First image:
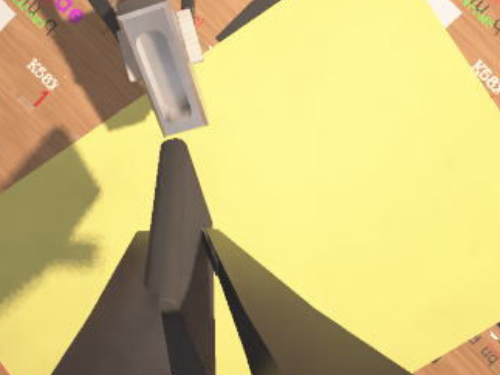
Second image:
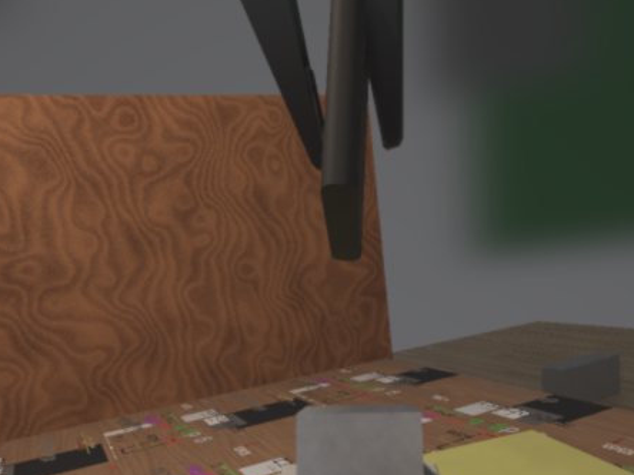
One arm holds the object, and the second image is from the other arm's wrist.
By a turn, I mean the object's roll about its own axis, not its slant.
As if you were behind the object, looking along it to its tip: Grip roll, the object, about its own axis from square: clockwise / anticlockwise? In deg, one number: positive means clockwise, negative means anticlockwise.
-18
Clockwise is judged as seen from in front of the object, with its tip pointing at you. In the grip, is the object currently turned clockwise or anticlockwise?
Clockwise
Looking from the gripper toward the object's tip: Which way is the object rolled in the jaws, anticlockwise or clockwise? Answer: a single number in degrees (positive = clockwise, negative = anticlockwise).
-18
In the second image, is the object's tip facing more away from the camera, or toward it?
Toward
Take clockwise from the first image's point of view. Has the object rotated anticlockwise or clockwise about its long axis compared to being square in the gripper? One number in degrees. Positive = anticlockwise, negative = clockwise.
18
